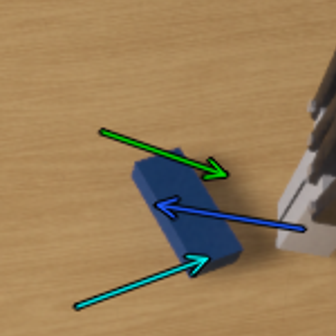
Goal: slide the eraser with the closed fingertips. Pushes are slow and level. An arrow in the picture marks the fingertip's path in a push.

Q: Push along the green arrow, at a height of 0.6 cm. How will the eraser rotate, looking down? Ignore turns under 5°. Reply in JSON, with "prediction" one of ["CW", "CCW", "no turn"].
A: {"prediction": "CW"}
